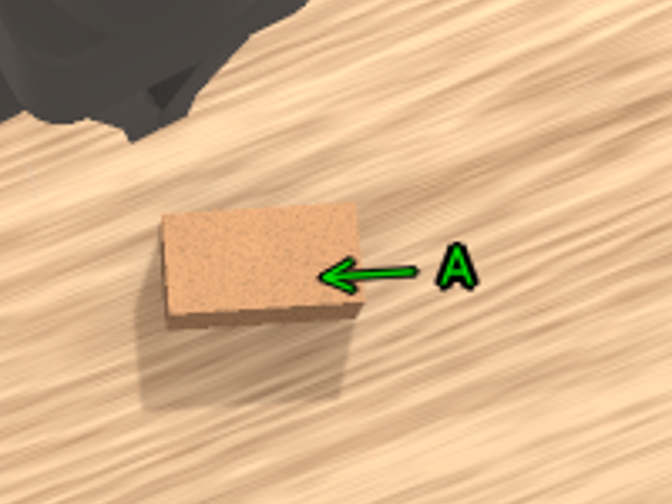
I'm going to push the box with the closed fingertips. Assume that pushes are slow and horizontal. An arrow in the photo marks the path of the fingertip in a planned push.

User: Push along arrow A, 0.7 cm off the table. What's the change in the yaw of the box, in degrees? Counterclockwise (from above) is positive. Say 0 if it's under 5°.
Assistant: 0
